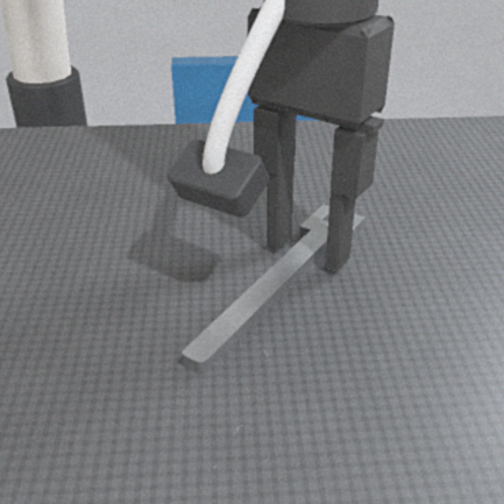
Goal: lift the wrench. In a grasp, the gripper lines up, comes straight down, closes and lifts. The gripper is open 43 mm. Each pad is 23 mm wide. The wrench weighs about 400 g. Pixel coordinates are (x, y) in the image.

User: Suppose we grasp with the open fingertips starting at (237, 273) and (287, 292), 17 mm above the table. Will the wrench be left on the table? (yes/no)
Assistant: yes
